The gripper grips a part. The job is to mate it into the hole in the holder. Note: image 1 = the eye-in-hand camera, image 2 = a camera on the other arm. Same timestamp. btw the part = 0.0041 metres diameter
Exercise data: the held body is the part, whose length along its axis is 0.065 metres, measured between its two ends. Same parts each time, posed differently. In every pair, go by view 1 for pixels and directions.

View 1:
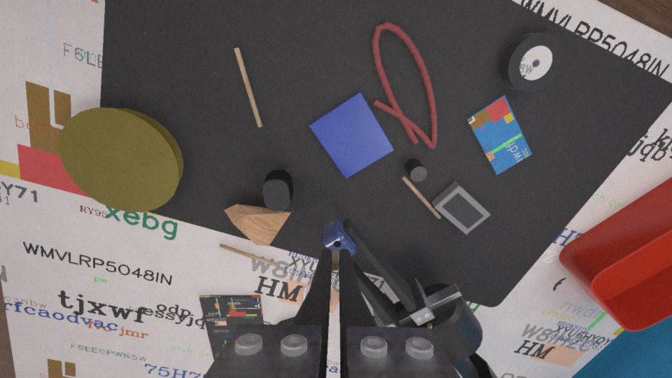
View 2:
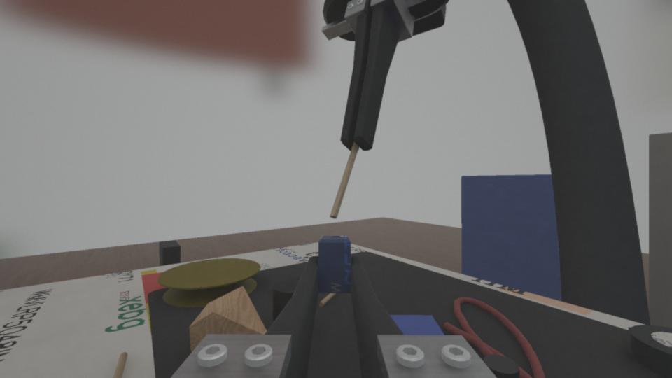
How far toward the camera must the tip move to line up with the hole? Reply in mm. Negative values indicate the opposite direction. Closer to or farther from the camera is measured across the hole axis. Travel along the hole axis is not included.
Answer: 1.2
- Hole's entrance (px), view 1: [337, 244]
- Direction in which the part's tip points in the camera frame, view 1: [0.00, 0.14, 0.99]

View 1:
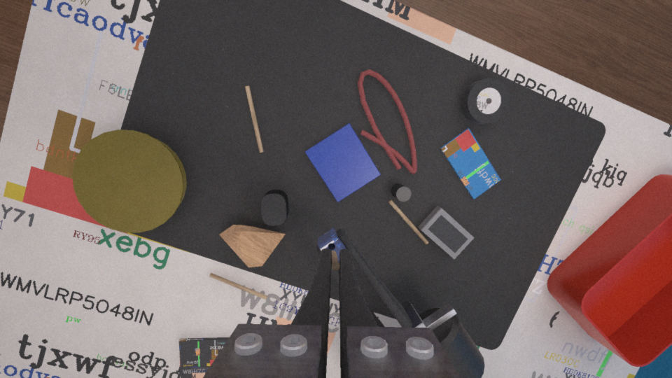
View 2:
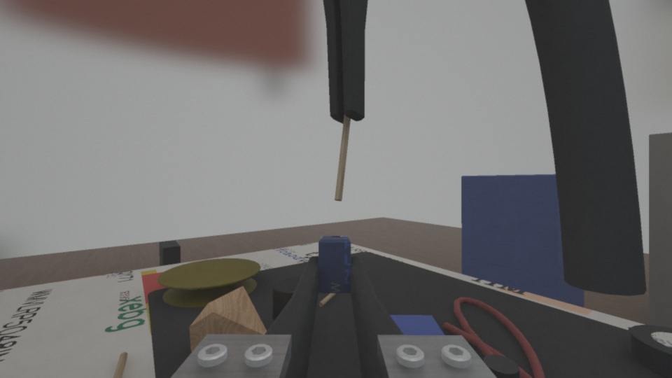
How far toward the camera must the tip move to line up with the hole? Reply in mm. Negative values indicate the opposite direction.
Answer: -0.7
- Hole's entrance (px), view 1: [331, 246]
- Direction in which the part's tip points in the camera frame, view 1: [-0.02, 0.14, 0.99]

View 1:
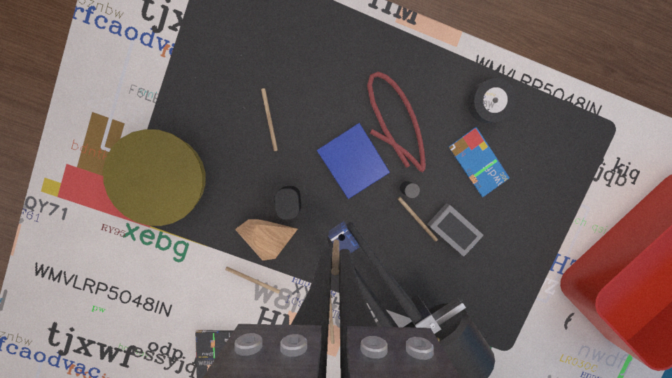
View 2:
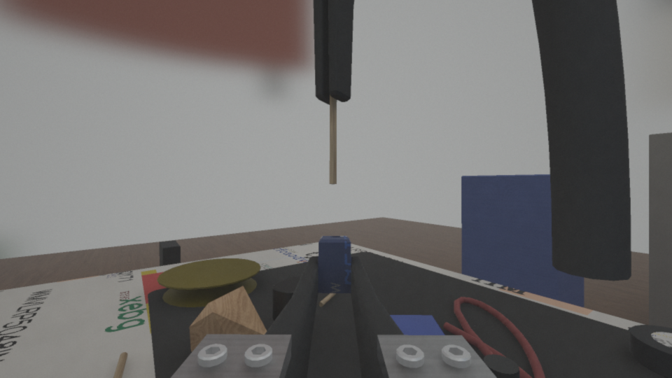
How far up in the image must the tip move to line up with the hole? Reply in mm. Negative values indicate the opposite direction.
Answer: -2.9
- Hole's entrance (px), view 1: [341, 237]
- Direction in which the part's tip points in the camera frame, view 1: [0.01, -0.02, 1.00]

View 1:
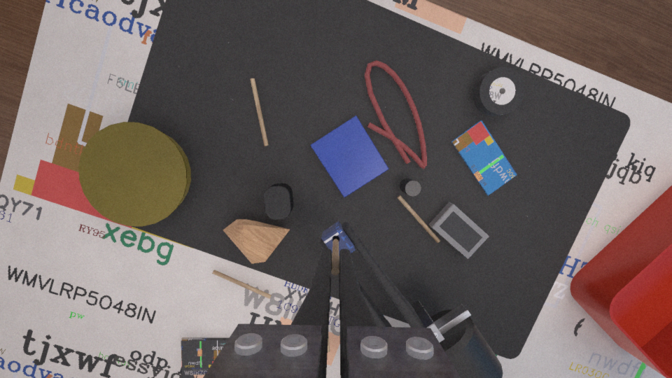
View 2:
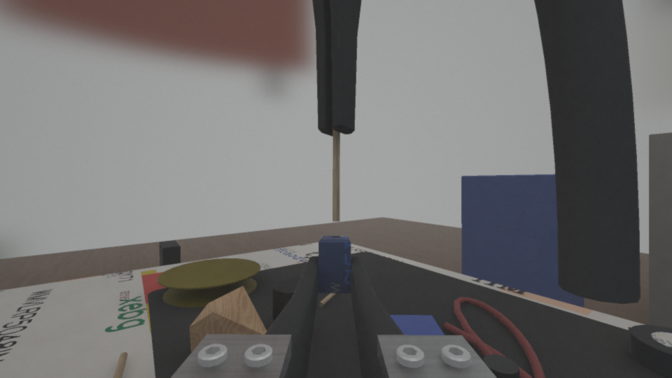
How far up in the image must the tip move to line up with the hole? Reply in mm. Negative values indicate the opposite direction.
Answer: 0.0
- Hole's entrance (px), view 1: [335, 239]
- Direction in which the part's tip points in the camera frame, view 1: [0.01, -0.03, 1.00]
